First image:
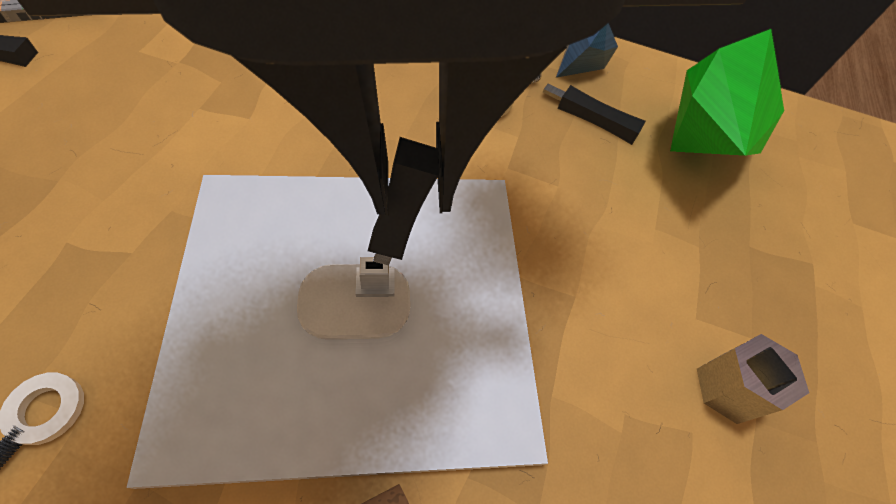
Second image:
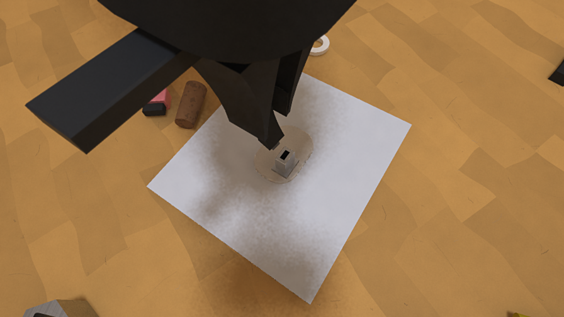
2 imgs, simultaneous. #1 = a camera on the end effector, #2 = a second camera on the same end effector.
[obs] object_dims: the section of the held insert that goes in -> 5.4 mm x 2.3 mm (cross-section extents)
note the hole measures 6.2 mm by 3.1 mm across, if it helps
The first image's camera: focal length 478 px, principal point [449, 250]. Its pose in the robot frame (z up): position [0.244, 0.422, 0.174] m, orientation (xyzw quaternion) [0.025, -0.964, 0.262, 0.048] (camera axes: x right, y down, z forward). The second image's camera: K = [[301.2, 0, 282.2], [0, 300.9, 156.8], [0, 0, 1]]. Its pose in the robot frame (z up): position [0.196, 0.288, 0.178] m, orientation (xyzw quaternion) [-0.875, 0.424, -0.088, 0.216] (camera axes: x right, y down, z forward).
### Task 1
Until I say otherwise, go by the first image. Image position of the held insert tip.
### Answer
[381, 260]
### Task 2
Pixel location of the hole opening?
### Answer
[374, 265]
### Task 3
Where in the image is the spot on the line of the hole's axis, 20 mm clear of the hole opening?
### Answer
[372, 235]
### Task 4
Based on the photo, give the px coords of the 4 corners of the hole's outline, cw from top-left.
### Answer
[365, 261], [383, 261], [383, 268], [365, 269]
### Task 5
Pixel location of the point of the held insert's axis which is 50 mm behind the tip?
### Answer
[415, 166]
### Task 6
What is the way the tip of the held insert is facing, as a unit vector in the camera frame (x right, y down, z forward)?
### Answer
[-0.28, 0.48, 0.83]
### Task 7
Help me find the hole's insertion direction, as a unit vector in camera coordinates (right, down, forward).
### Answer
[-0.11, 0.50, 0.86]
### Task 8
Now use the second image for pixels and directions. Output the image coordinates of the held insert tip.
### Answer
[275, 145]
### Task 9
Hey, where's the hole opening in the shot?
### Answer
[284, 155]
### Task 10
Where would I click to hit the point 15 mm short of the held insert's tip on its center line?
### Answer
[270, 135]
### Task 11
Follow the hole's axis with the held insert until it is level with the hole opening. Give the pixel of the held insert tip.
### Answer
[276, 155]
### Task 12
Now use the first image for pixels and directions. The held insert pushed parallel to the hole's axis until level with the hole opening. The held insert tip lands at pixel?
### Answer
[382, 275]
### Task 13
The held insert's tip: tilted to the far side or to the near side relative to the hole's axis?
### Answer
Far side
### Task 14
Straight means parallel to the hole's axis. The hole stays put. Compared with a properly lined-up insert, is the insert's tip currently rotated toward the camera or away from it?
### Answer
The tip is rotated 2° away from the camera.
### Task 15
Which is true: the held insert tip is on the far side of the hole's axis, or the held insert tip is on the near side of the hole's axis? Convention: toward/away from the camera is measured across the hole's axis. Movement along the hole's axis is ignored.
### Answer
Near side
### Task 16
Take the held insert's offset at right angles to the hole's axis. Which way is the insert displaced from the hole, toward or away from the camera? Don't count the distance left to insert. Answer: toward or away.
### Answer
toward
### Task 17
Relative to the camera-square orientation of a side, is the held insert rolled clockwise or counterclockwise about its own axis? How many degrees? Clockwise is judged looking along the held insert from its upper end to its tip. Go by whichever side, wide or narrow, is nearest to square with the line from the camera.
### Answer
Counterclockwise, 6°
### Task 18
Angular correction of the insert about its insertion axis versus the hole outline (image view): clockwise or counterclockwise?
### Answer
counterclockwise
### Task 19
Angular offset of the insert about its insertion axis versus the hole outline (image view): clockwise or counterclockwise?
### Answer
clockwise
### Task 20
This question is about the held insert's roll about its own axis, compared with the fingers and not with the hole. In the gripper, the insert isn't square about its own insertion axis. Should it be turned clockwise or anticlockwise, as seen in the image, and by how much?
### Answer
anticlockwise, 11°
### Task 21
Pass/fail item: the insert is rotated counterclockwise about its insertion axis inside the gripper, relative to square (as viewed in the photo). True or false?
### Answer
False
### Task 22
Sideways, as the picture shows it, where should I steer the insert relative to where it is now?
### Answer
Further left
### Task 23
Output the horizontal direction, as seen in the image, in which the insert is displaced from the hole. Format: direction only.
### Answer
right
